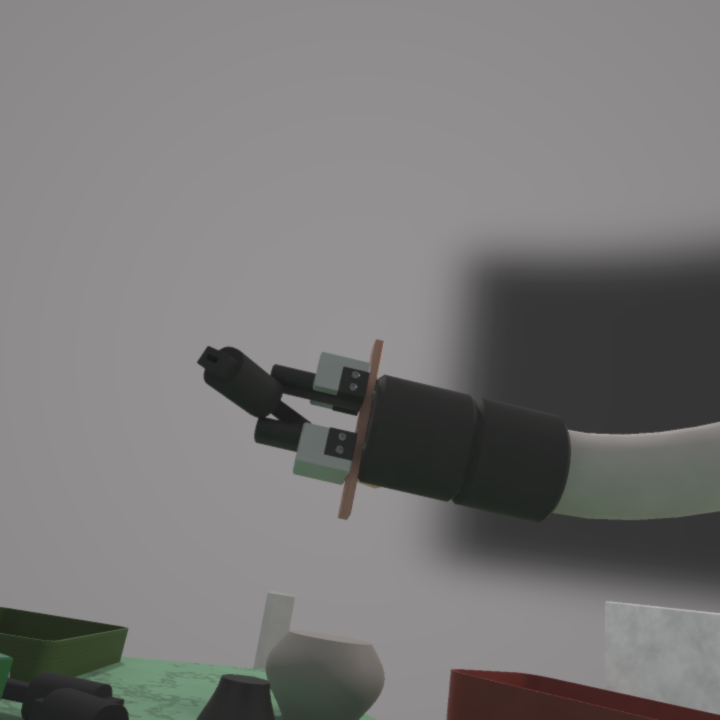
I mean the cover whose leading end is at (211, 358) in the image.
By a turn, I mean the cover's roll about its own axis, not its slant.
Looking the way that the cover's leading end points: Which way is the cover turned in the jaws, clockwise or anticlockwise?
anticlockwise
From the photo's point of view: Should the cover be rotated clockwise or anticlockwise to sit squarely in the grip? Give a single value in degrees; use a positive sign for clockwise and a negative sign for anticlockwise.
-22
